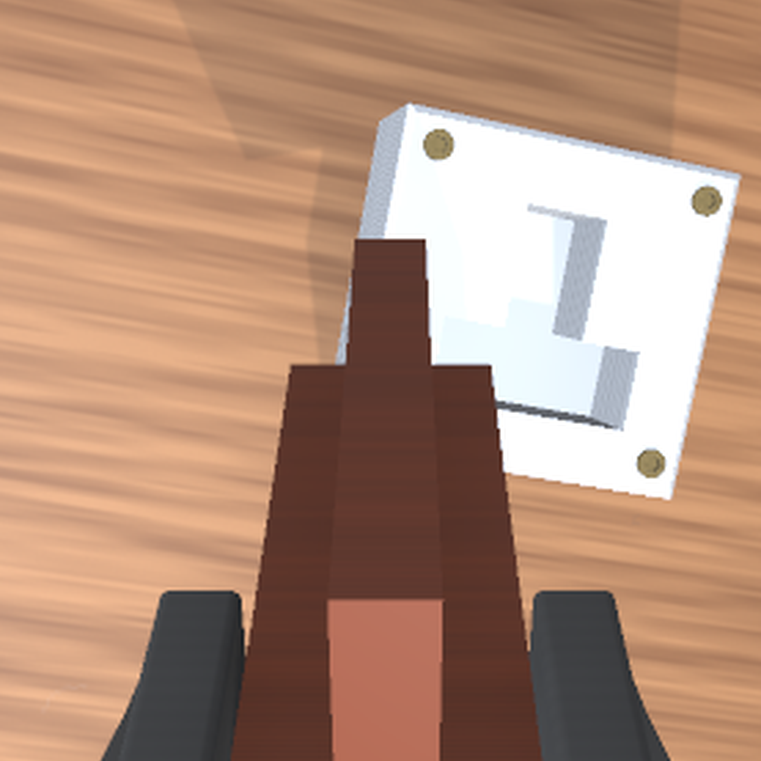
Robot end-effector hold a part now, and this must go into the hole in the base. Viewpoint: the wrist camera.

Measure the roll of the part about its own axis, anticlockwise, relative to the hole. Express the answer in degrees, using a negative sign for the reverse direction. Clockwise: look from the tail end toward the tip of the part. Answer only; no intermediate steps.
+13
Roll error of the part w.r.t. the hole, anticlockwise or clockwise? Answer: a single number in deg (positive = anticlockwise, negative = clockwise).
+13
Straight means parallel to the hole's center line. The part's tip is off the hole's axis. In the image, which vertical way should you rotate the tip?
Down
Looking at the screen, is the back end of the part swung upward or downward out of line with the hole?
downward
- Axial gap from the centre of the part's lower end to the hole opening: 14.3 mm
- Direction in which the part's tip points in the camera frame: [0.00, -0.52, 0.86]
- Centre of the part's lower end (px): (390, 333)
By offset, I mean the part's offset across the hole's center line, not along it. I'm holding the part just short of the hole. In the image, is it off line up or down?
down
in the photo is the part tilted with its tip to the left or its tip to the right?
right
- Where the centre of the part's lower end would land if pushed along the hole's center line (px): (376, 327)
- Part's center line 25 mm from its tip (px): (389, 421)
